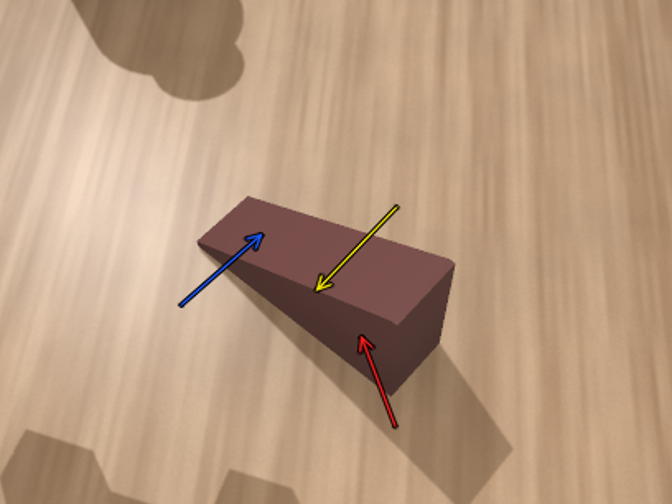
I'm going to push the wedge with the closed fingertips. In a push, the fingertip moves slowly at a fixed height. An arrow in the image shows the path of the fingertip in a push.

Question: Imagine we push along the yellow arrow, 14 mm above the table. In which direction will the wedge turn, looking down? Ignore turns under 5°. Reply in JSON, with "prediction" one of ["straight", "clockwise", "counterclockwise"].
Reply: {"prediction": "counterclockwise"}
